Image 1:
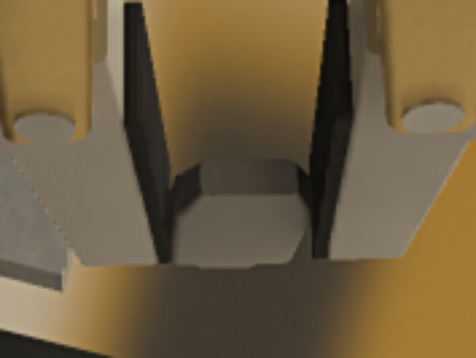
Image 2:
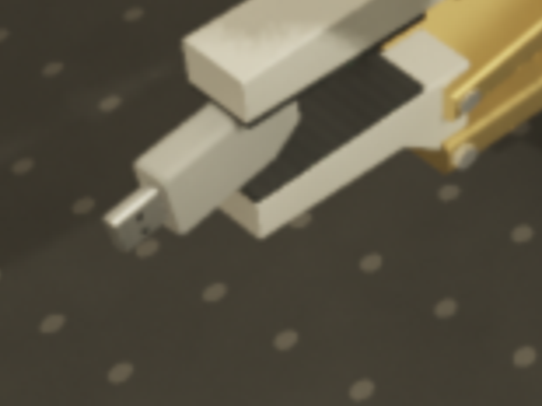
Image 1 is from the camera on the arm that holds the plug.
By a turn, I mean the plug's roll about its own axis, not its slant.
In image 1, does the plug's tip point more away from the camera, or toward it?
away
